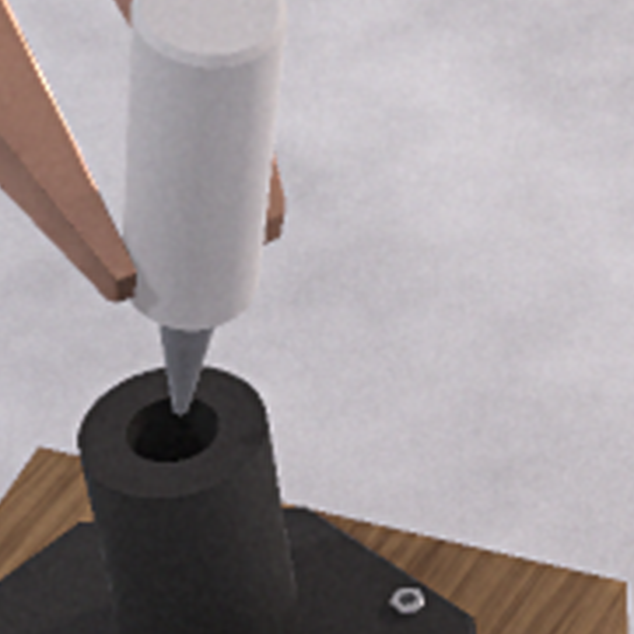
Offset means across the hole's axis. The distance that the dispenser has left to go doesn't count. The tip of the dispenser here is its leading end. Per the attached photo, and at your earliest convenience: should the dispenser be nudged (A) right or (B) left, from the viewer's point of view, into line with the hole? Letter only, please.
B
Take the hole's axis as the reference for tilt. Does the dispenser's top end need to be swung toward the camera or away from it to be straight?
The top end needs to be swung away from the camera.
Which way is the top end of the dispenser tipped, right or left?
It's tipped right.
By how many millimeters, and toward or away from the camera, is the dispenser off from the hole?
4.8 mm toward the camera.
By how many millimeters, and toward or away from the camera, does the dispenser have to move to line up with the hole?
4.8 mm away from the camera.
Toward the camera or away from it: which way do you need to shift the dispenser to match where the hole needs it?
Away
